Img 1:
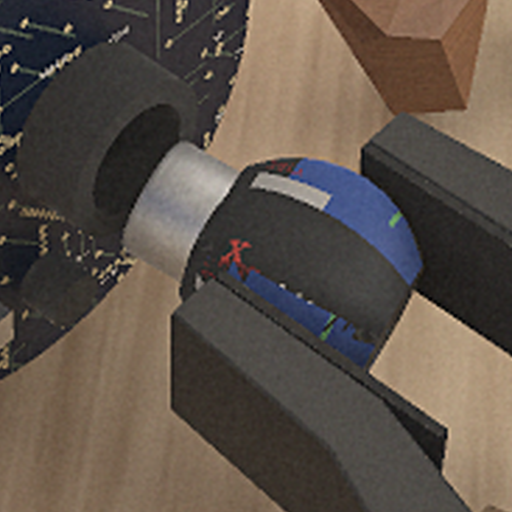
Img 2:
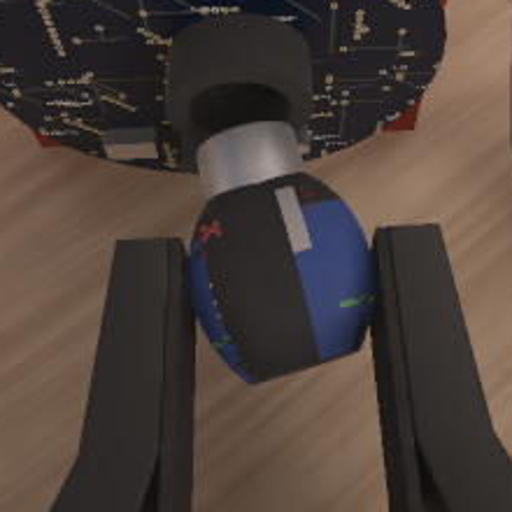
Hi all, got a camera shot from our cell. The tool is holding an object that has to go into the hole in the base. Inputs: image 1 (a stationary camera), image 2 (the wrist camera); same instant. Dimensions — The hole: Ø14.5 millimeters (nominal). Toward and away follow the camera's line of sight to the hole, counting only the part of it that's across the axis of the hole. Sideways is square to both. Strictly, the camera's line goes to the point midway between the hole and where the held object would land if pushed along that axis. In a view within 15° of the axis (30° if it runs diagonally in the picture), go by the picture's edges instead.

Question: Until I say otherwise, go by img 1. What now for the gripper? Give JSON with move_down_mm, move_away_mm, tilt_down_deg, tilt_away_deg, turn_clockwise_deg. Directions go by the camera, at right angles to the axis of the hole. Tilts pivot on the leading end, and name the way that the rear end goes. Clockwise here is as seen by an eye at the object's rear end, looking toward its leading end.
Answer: {"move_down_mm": -2.2, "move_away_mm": -4.2, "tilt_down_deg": 5, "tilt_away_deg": -16, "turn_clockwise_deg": 0}
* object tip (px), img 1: (153, 194)
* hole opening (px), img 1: (137, 159)
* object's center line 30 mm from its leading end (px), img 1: (381, 325)
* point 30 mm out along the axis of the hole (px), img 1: (341, 301)
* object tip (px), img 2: (244, 140)
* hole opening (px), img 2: (239, 111)
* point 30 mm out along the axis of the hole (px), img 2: (242, 333)
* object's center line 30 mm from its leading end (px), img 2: (302, 360)
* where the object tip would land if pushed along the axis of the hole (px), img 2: (244, 128)
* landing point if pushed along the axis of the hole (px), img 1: (139, 185)

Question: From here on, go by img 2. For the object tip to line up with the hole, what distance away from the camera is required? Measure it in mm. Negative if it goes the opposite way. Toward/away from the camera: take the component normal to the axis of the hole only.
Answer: -4.7

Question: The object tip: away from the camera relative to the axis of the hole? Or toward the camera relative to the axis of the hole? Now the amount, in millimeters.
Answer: away, 4.7 mm

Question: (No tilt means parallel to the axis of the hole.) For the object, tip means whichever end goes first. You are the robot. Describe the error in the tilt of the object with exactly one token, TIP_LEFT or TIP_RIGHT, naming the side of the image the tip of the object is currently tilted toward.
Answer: TIP_LEFT

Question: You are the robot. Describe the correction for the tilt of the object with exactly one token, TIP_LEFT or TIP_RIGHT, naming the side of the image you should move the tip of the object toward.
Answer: TIP_RIGHT
